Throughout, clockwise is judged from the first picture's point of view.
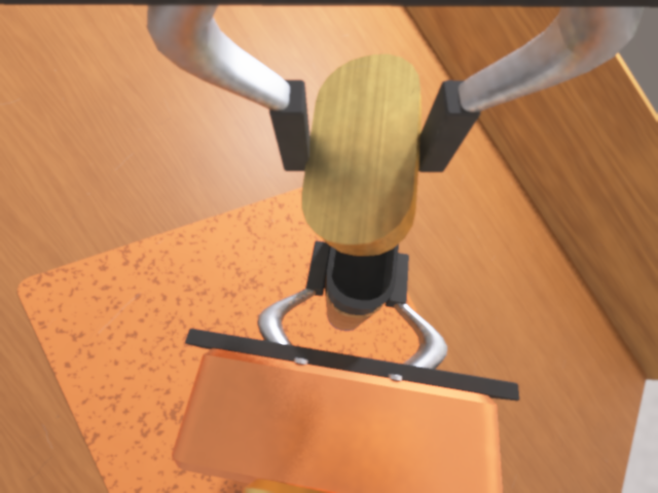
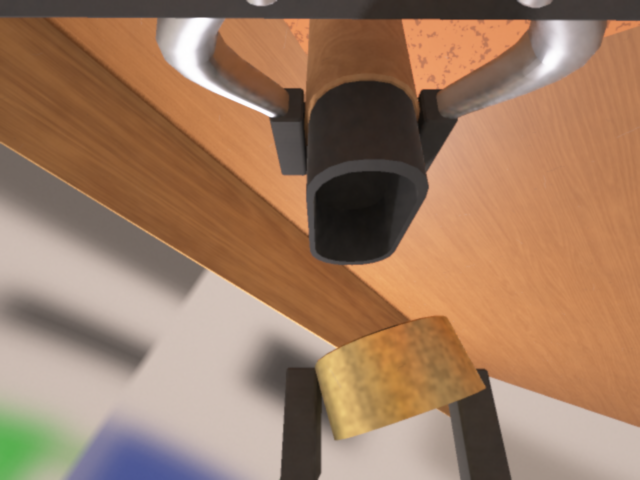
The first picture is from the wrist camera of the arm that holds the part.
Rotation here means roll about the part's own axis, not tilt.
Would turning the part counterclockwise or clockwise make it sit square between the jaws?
counterclockwise
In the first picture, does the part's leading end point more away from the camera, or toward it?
away
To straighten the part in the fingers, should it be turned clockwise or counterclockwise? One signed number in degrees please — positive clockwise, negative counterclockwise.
-7
